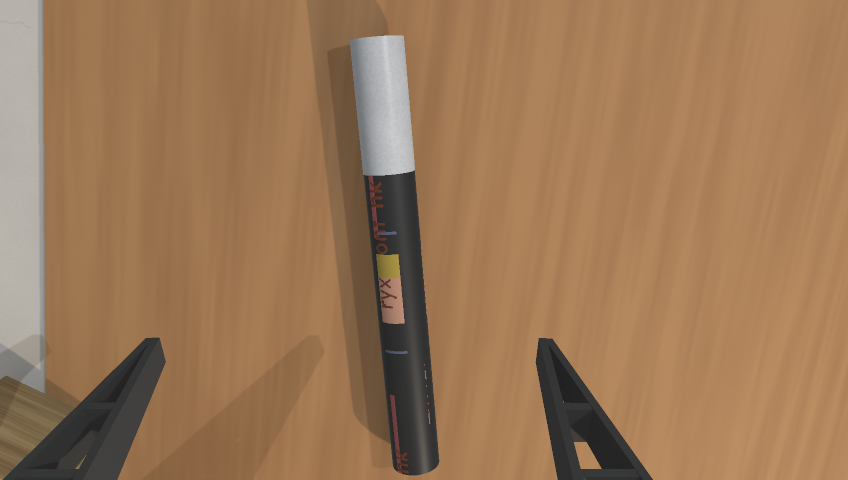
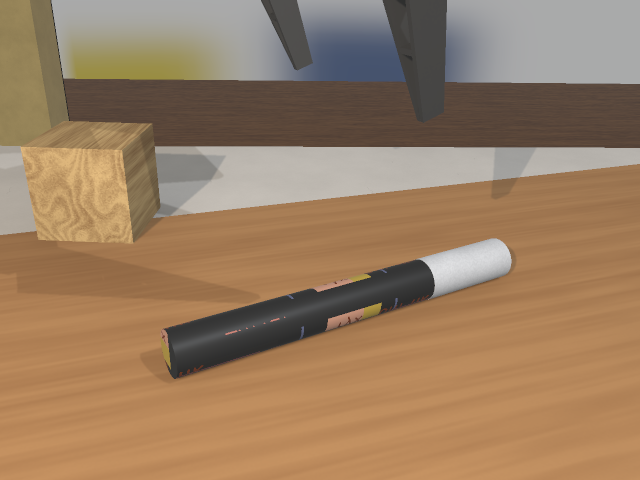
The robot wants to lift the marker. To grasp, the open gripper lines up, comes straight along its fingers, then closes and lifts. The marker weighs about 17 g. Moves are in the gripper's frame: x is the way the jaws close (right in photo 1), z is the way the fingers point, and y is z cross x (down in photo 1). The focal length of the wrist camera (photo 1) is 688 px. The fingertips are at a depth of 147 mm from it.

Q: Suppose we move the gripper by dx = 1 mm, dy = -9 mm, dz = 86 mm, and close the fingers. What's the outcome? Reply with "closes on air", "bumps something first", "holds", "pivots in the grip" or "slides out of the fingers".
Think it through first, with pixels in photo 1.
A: Open fingertips: [246, 142] and [502, 142]
Their height above the table: 5 mm
Way in: clear.
The fingers overlap it by 13 mm from their tips.
Width at the pads: 16 mm
Once gripped, the pads press on it about 5° from head-on.
Weight: about 17 g
Center of mass: [397, 263]
The pads can hold that.
Answer: holds
